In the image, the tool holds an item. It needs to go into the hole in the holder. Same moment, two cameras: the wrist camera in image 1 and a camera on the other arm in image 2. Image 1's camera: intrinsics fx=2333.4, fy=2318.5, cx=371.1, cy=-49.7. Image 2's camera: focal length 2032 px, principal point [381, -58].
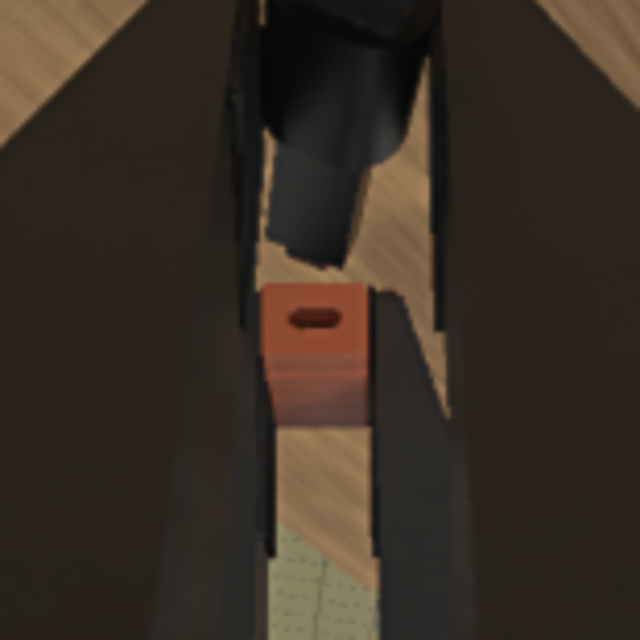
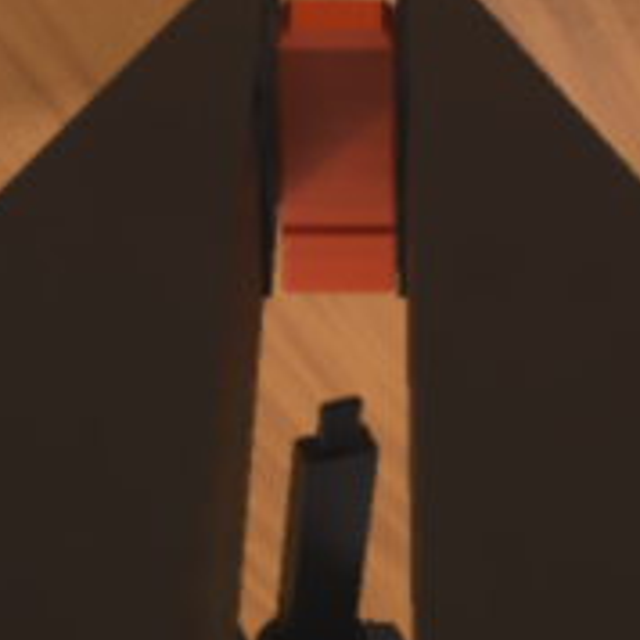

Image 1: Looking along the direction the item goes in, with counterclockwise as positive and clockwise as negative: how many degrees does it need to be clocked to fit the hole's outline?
23°
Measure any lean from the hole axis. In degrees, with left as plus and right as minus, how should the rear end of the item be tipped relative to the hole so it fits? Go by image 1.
+6°
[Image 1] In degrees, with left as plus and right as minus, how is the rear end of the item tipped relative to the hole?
-6°
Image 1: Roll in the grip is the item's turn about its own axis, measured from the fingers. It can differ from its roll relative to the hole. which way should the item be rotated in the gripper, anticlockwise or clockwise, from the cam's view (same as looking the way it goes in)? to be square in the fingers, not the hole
anticlockwise
